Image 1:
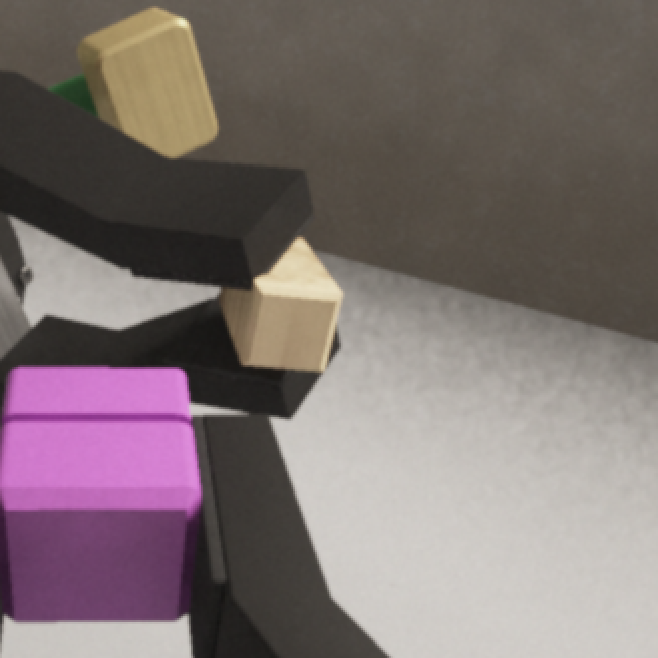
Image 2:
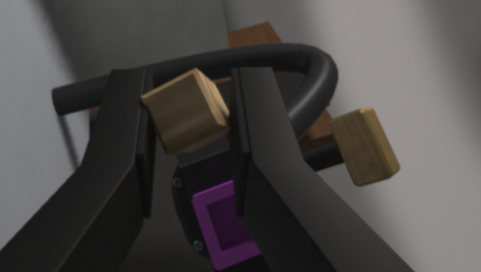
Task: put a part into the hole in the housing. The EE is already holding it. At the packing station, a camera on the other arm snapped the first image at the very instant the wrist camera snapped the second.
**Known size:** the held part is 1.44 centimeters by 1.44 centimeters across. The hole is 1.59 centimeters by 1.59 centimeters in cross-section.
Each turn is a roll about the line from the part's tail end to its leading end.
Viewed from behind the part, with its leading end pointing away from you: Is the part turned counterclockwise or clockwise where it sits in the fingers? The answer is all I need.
counterclockwise

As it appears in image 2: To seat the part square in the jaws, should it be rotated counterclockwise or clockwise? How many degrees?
clockwise, 25.2°

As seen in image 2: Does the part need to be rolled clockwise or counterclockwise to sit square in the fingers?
clockwise

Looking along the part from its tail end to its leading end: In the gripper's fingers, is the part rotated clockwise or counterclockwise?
counterclockwise
